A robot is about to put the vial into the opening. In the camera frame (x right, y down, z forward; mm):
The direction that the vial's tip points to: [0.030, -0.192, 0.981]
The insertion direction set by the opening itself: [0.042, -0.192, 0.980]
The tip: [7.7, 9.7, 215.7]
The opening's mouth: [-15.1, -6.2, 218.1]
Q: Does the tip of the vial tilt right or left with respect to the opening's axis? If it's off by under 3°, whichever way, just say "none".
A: none

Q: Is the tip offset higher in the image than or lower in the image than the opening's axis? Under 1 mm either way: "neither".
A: Lower

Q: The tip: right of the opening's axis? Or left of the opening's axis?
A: Right
